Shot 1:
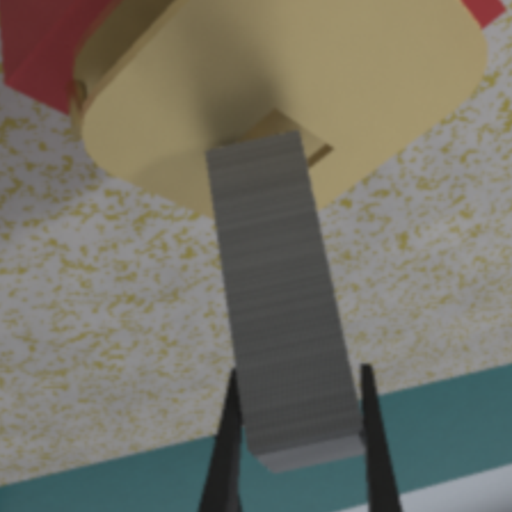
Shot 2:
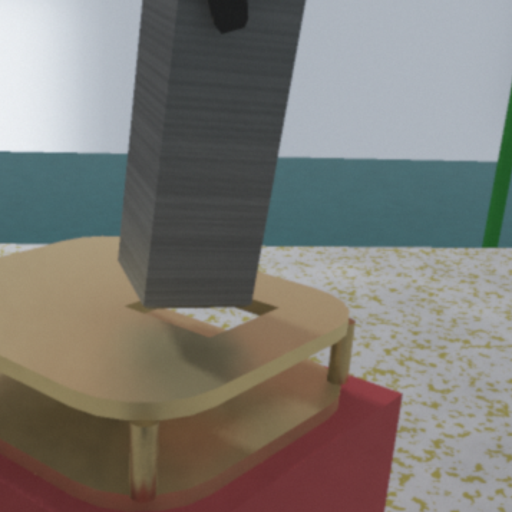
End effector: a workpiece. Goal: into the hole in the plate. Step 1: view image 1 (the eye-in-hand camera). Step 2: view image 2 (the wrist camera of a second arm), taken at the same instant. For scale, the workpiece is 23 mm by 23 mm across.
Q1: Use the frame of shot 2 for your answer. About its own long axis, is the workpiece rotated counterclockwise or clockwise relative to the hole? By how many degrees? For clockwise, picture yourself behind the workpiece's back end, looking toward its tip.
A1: 31° clockwise
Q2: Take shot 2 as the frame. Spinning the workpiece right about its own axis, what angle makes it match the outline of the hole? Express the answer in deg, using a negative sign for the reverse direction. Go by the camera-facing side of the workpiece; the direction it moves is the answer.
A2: 31
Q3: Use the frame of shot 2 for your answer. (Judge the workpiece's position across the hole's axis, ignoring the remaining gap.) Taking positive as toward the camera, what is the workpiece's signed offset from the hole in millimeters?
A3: +5.2 mm
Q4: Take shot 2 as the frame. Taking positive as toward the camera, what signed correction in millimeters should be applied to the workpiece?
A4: -5.2 mm
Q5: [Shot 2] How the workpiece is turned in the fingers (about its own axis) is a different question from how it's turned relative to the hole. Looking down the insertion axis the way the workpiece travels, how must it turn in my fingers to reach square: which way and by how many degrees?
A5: Clockwise, 6 degrees
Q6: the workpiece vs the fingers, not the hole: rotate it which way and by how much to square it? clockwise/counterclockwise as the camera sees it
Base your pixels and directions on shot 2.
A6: clockwise, 6°
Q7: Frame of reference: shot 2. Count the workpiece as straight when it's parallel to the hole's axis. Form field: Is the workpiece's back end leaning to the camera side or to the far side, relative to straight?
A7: The back end leans 4° to the camera side.
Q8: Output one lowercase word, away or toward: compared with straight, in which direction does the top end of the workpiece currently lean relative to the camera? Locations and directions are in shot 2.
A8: toward
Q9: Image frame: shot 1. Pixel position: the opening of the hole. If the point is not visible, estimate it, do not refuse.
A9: (272, 157)
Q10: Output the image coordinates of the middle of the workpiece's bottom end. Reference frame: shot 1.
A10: (260, 164)
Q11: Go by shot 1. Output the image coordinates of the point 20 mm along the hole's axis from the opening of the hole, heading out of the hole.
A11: (291, 216)
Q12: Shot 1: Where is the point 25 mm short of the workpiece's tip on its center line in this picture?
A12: (276, 250)
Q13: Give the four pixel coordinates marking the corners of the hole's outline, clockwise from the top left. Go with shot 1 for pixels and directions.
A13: (207, 166), (275, 107), (335, 148), (270, 199)
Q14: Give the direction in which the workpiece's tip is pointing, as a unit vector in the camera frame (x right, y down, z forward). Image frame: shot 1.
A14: [-0.19, -0.90, 0.40]
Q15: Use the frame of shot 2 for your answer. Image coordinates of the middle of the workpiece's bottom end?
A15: (181, 286)
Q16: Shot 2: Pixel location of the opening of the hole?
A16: (202, 306)
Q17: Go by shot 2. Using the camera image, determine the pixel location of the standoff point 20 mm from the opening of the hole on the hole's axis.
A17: (206, 218)
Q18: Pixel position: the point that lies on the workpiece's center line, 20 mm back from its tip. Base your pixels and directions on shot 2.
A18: (193, 196)
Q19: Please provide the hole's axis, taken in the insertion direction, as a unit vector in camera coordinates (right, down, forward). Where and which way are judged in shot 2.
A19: [-0.04, 0.92, 0.39]
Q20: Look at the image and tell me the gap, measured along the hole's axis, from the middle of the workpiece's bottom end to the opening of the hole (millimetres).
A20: 6.3
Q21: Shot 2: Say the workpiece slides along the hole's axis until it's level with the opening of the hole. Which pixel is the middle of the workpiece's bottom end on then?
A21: (180, 314)
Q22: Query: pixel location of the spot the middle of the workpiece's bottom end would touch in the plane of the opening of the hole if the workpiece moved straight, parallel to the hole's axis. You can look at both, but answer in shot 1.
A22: (255, 146)
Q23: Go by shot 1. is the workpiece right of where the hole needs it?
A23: no
